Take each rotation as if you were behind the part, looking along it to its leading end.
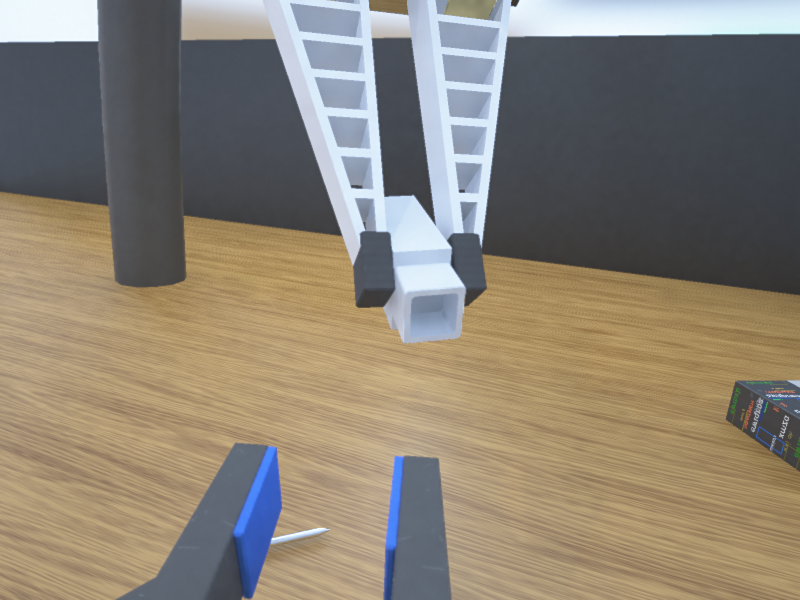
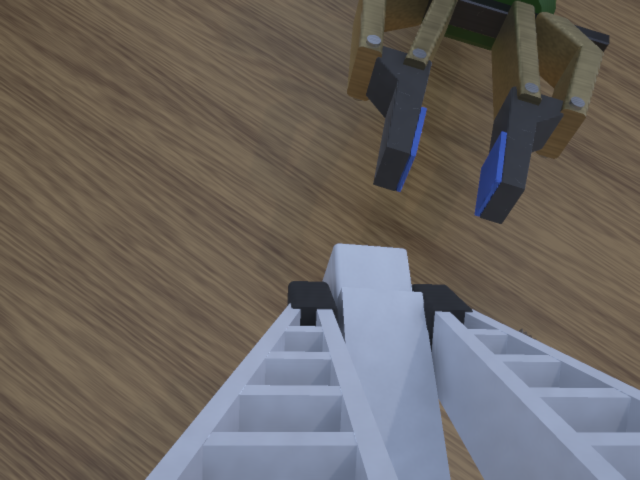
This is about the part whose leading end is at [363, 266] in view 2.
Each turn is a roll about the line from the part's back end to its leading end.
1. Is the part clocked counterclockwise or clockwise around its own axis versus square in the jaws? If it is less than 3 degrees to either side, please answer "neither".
clockwise
